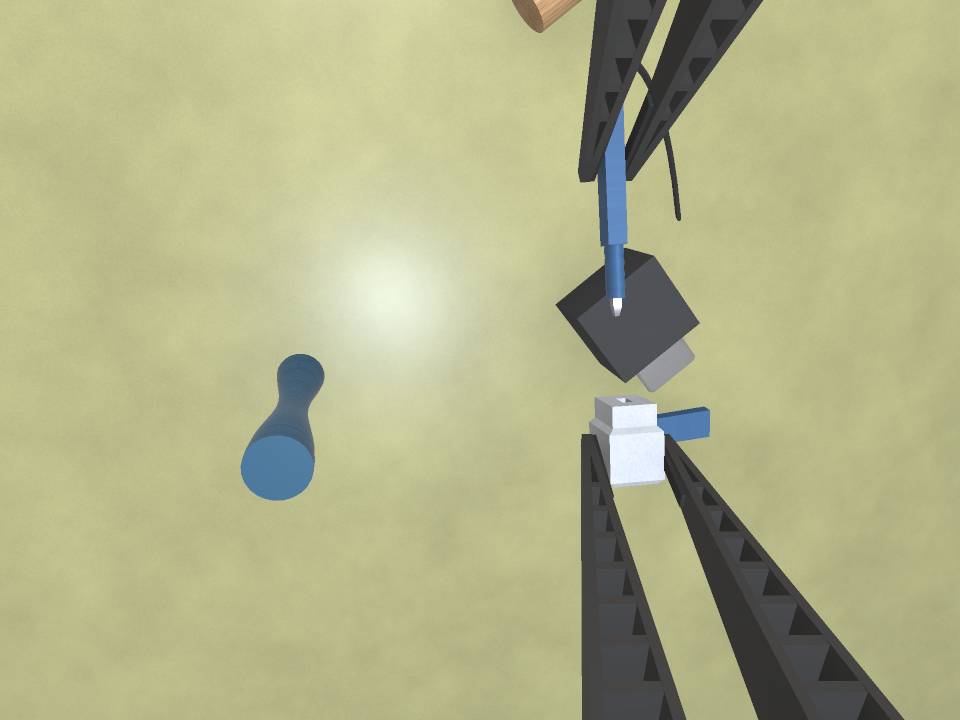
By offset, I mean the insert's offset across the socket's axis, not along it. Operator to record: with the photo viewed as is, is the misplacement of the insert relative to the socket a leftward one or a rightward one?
Leftward
